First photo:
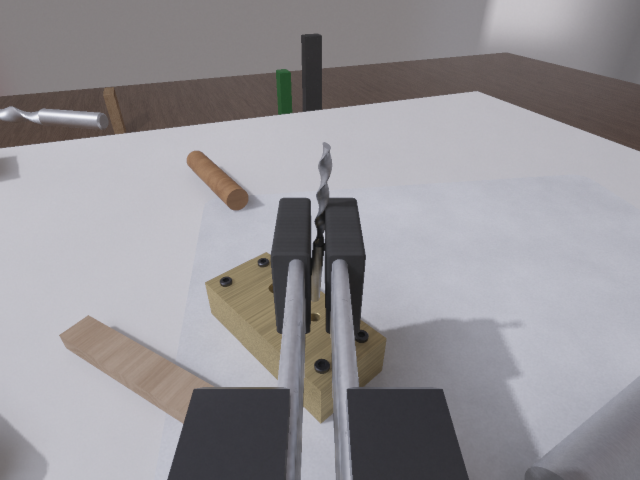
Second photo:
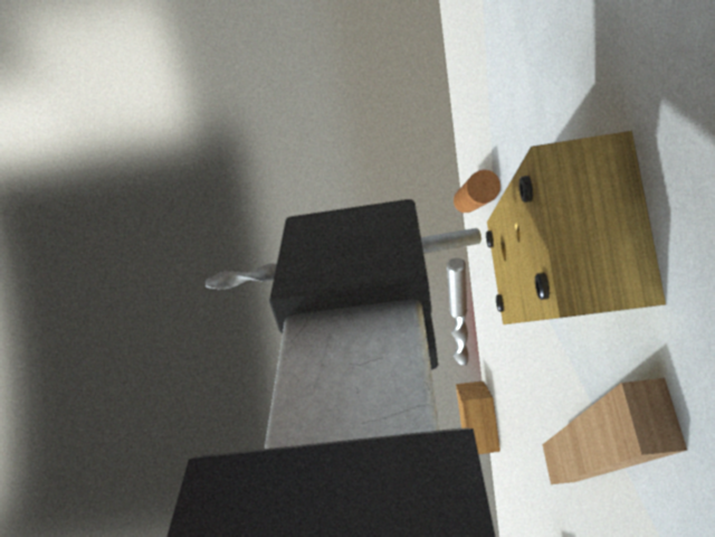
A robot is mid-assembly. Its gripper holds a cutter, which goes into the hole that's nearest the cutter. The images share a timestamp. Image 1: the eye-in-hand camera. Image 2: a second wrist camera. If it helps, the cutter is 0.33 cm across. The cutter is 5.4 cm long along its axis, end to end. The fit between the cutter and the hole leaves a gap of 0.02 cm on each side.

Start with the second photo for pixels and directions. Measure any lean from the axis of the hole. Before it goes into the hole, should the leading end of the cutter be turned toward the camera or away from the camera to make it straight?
toward
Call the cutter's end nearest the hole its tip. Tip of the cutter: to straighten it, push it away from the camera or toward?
Toward
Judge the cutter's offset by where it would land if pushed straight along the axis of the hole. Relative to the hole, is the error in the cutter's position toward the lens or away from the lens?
Away from the lens
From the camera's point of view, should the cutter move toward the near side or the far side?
Toward the near side.
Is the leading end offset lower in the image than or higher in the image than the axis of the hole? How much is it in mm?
0 mm
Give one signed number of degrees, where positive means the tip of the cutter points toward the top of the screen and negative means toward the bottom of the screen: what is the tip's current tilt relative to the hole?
2
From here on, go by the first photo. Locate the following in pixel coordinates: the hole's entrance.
(314, 317)
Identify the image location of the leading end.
(314, 298)
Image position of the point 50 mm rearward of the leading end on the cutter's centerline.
(325, 159)
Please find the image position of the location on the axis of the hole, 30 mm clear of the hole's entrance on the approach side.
(314, 240)
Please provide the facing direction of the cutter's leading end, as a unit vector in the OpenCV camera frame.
[-0.06, 0.72, 0.70]
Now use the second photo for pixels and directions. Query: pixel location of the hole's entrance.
(517, 232)
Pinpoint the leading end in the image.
(479, 235)
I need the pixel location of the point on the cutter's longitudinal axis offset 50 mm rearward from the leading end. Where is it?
(225, 280)
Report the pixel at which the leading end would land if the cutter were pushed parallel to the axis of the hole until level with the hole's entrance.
(516, 230)
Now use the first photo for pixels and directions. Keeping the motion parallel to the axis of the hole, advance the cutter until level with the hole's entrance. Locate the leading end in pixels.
(314, 314)
